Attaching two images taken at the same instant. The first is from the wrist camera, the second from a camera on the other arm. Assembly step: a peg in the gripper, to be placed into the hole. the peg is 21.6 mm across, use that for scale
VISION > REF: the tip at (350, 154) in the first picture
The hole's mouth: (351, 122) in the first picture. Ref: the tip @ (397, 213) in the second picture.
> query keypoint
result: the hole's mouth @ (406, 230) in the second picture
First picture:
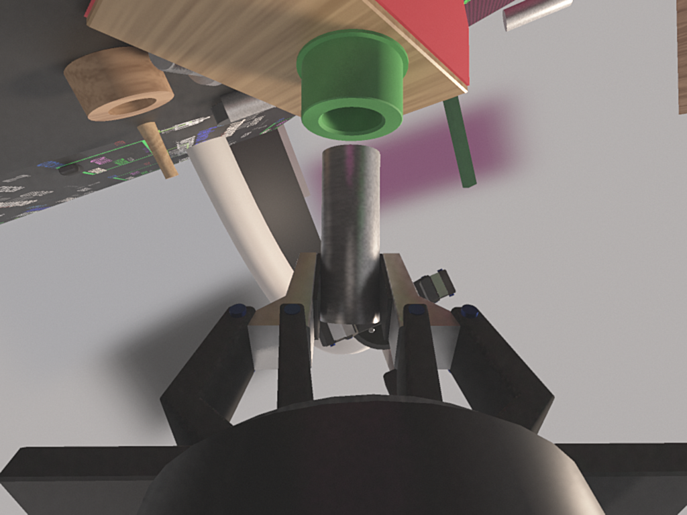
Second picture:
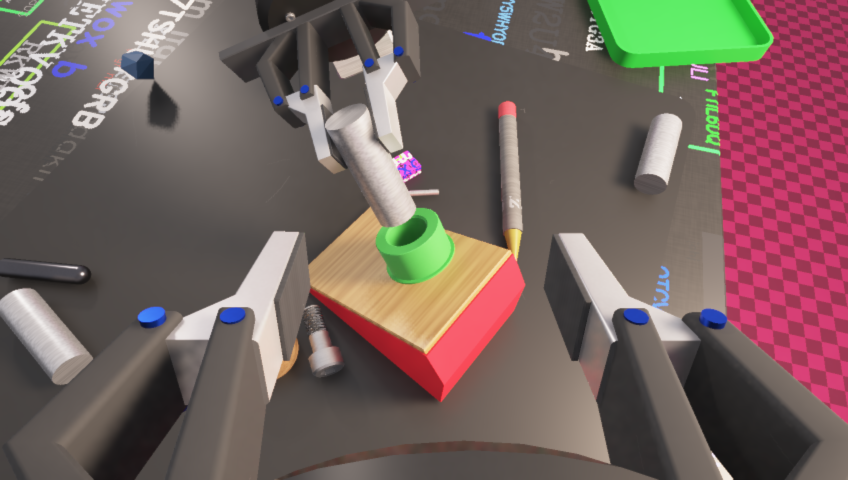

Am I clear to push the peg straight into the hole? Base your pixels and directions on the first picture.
Yes. It's lined up and straight, so slide it straight in.
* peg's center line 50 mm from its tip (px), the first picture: (350, 288)
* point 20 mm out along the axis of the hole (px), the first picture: (351, 175)
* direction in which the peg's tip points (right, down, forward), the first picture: [0.01, -1.00, 0.04]
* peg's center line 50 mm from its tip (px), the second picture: (356, 136)
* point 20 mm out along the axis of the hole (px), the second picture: (392, 203)
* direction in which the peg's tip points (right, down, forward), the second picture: [0.37, 0.71, 0.60]
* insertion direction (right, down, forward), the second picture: [0.36, 0.71, 0.60]
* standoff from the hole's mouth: 0.0124 m
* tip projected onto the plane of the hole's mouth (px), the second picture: (405, 230)
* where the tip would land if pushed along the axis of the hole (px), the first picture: (351, 122)
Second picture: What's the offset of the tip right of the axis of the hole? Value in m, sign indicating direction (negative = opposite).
-0.0002
